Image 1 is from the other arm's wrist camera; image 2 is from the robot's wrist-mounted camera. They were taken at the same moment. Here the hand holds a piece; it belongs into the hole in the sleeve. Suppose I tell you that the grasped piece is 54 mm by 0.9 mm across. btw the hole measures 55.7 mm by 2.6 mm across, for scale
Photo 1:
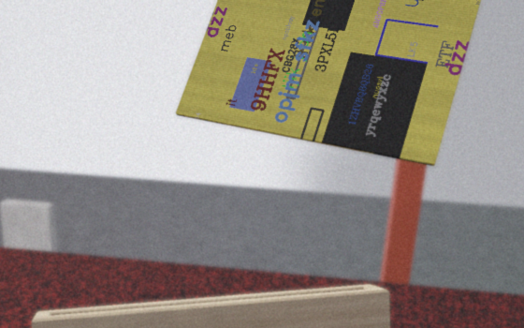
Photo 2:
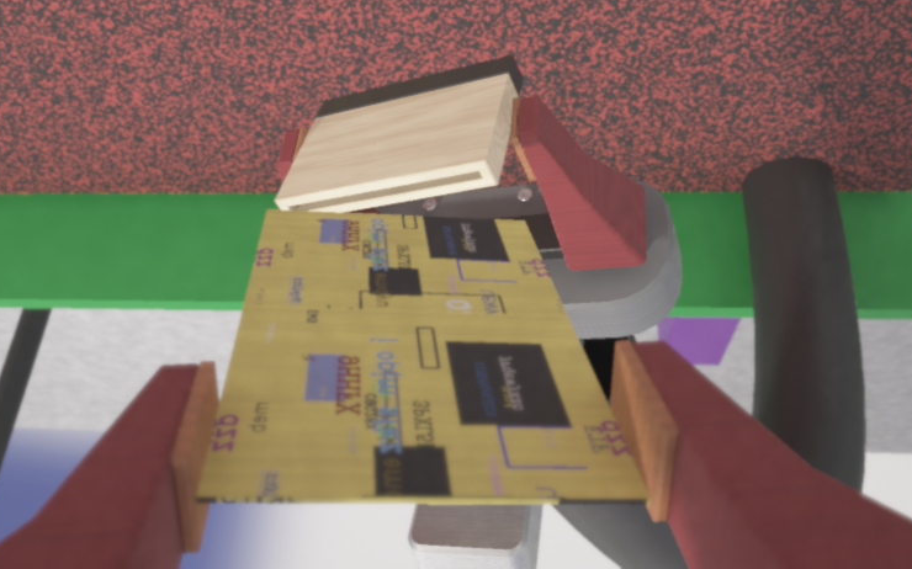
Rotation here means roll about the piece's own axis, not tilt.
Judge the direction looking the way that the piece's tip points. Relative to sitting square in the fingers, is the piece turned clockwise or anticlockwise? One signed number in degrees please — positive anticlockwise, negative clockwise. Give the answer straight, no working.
-5
